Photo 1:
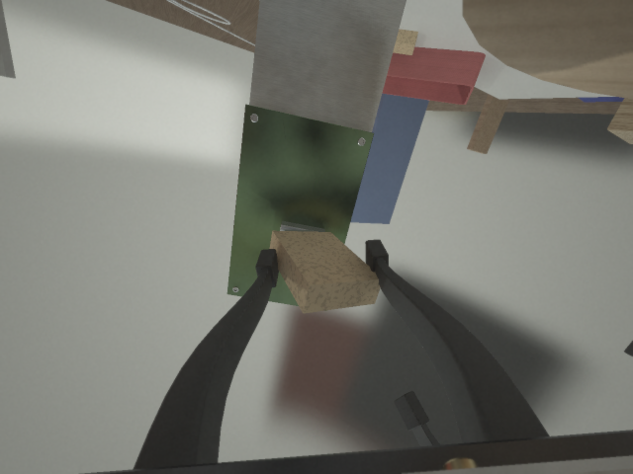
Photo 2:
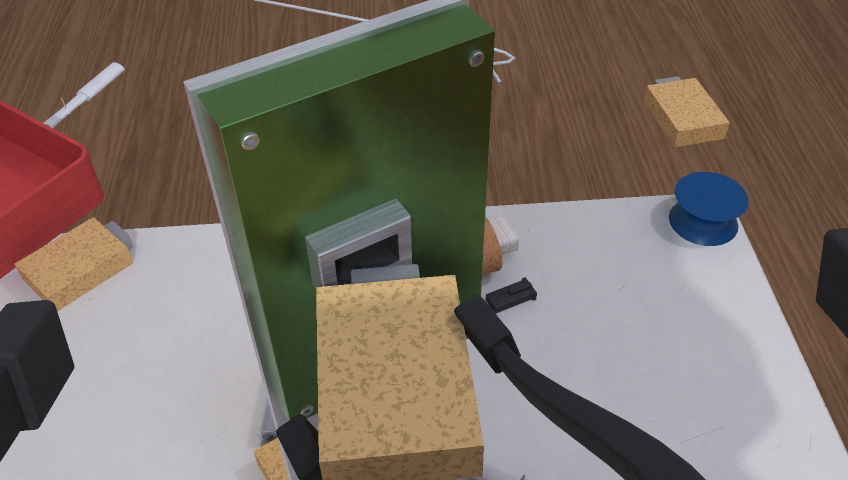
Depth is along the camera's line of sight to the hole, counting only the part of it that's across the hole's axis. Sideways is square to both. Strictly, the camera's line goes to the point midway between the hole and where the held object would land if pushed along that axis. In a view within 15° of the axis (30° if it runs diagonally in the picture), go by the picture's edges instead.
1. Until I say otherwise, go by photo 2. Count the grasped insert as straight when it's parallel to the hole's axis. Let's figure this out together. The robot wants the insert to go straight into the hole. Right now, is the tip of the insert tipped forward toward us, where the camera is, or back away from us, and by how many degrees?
Back away from us, 10.3 degrees.

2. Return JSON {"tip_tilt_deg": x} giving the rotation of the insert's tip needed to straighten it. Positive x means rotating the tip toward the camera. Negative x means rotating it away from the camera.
{"tip_tilt_deg": 10.3}

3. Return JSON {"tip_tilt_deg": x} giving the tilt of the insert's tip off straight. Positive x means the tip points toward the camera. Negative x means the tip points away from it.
{"tip_tilt_deg": -10.3}

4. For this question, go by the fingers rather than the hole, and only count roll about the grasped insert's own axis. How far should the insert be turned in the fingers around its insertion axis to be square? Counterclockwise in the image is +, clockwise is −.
18.2°

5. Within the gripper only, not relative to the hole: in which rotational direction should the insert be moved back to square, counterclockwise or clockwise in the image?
Counterclockwise

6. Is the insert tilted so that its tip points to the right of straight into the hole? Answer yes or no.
yes

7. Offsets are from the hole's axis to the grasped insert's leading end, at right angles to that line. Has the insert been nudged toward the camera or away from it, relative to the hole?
Away from it

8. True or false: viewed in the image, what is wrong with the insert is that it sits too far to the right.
True

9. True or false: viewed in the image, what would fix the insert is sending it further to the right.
False

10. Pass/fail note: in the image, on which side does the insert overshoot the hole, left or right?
Right
